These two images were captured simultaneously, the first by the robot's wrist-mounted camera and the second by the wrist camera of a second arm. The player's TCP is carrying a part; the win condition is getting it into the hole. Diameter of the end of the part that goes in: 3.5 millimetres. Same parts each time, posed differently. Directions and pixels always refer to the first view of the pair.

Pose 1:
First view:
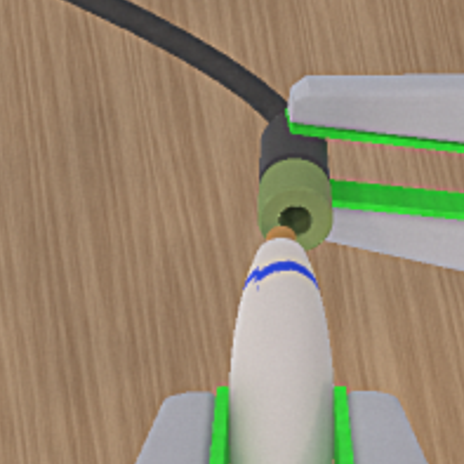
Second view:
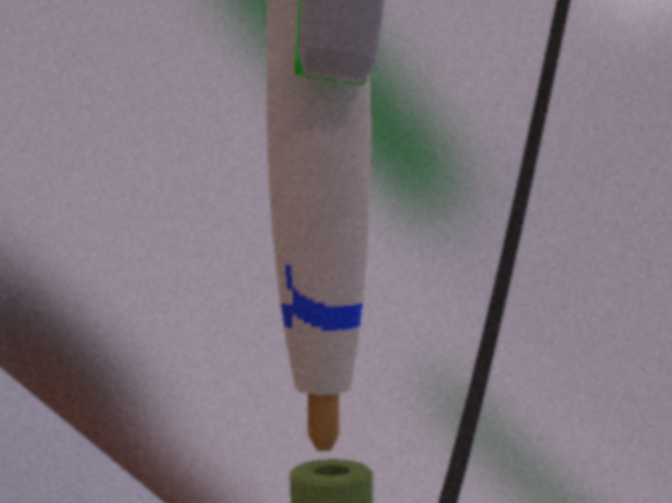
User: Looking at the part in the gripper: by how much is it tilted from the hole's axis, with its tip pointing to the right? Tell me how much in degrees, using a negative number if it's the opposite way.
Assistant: 0
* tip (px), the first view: [281, 232]
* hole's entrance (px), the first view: [295, 221]
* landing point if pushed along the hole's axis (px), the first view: [281, 224]
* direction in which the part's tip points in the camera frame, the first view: [-0.05, -0.55, 0.84]

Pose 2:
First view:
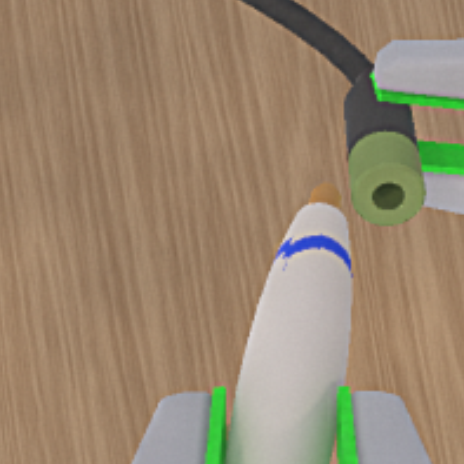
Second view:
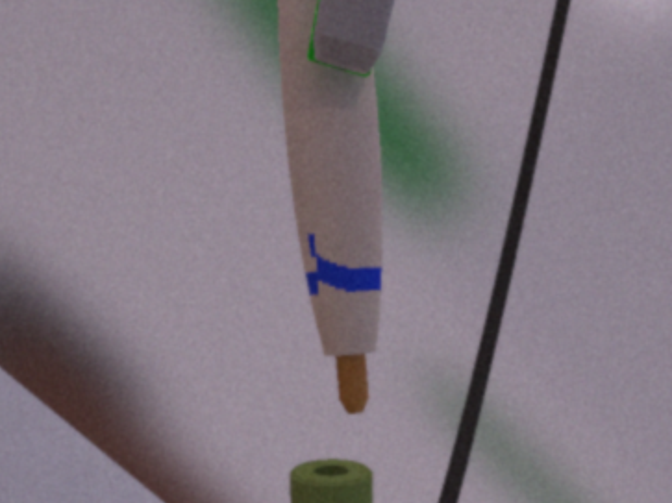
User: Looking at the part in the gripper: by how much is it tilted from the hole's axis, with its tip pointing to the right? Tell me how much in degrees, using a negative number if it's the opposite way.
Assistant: 8
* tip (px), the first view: [327, 188]
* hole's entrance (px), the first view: [388, 197]
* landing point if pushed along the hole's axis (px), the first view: [326, 168]
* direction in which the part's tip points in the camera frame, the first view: [0.10, -0.68, 0.73]
